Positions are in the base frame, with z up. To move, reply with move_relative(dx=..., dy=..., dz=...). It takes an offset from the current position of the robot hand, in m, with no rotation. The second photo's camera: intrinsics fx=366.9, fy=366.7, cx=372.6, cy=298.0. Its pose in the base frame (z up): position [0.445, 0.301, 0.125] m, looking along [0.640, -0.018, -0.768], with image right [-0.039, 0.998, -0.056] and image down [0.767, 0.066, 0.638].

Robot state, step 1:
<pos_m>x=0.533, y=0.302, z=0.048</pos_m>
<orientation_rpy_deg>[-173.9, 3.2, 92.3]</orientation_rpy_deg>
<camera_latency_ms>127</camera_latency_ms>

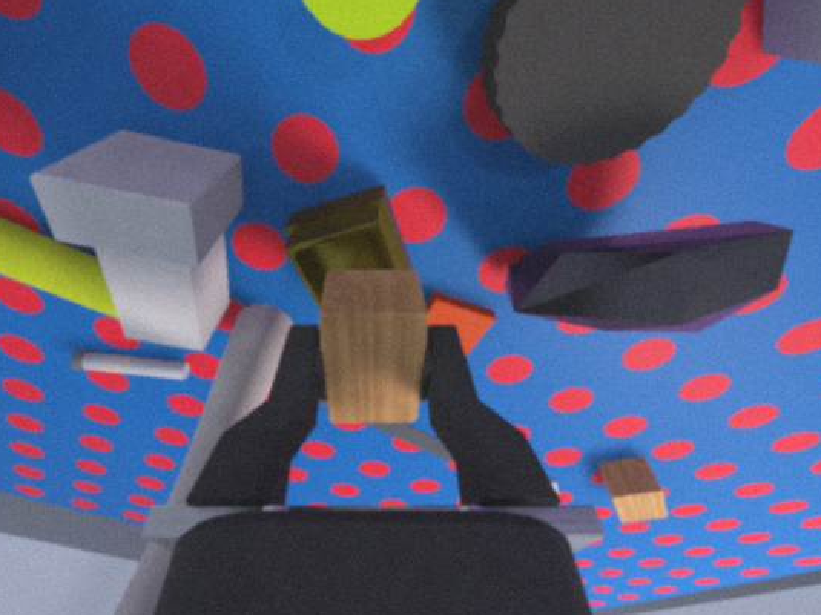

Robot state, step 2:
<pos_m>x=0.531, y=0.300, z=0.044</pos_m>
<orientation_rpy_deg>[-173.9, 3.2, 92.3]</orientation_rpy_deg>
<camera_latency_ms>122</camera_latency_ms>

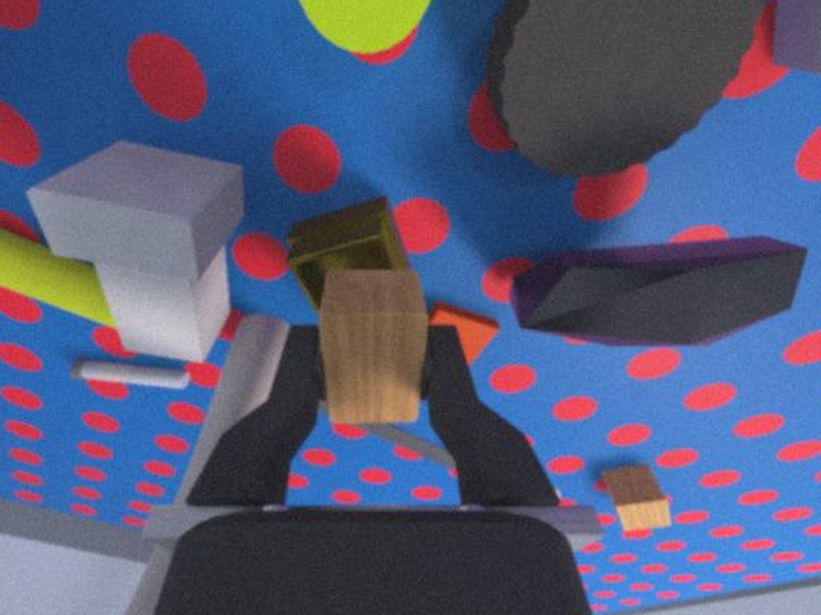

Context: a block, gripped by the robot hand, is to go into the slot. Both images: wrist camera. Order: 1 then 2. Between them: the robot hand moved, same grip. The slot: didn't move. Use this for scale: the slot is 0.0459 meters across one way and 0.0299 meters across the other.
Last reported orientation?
[-173.9, 3.2, 92.3]
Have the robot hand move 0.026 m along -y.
move_relative(dx=0.000, dy=-0.026, dz=0.000)
